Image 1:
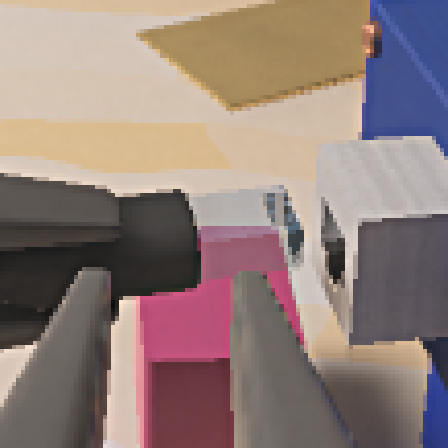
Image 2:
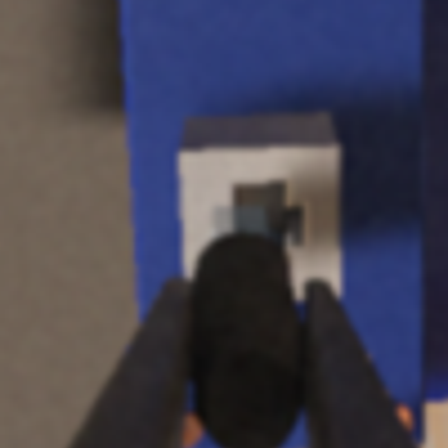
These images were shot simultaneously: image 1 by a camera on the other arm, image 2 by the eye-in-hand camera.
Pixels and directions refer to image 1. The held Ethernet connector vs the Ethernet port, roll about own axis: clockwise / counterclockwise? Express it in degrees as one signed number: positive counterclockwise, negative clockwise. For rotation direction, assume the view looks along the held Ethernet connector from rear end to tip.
-3

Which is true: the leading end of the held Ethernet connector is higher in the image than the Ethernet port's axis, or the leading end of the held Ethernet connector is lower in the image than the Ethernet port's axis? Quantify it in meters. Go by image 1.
Higher, 0.0029 m

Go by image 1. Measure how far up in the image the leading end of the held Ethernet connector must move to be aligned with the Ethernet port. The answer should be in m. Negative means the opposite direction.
-0.0029

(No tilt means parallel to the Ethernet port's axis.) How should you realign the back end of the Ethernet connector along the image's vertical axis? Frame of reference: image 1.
Tilt it up
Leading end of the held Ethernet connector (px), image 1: (292, 225)
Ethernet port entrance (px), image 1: (333, 242)
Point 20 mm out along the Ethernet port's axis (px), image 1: (198, 254)
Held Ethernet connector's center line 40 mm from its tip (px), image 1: (15, 260)
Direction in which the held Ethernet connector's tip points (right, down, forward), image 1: [0.98, -0.10, 0.18]
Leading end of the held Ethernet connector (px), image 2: (238, 247)
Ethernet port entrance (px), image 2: (261, 226)
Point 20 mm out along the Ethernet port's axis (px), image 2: (263, 284)
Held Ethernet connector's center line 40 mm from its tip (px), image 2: (249, 388)
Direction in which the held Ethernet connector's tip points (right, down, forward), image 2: [-0.05, -0.22, 0.97]
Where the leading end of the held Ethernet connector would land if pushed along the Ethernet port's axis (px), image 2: (238, 231)
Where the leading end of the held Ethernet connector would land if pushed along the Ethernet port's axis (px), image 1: (333, 222)
